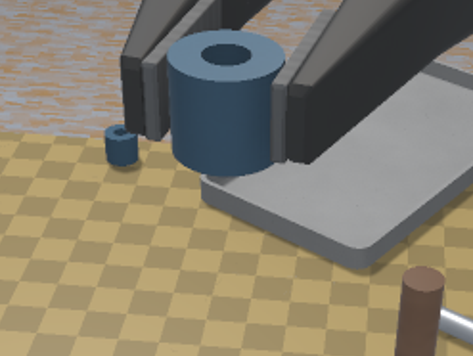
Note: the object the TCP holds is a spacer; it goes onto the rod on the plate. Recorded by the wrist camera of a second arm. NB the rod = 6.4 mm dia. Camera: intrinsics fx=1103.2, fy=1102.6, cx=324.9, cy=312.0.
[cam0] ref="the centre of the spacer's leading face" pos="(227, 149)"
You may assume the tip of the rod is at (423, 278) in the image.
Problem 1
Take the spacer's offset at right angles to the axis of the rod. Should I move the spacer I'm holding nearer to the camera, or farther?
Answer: I should move it nearer.

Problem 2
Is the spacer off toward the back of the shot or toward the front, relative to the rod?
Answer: Toward the back

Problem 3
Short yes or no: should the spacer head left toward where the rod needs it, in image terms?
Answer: No

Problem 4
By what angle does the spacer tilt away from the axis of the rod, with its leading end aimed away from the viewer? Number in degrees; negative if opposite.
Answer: 0
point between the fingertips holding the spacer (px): (212, 115)
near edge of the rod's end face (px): (424, 291)
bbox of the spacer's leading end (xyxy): [171, 122, 282, 178]
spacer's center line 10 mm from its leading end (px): (226, 86)
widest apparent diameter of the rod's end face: 43 px
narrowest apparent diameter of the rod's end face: 25 px
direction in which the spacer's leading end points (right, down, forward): [-0.04, 0.78, 0.62]
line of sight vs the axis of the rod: 54 degrees
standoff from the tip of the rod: 15.3 mm
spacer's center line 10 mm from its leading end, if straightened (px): (226, 86)
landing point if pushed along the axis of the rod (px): (229, 235)
